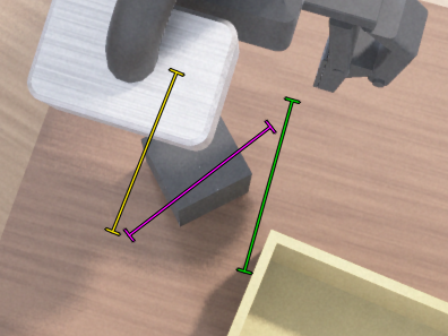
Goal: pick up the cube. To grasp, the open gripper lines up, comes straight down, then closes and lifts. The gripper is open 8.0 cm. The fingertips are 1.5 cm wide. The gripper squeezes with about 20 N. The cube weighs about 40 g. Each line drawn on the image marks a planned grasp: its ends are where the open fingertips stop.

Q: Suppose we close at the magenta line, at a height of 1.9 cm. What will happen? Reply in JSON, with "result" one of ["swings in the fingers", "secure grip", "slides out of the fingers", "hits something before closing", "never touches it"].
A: {"result": "secure grip"}
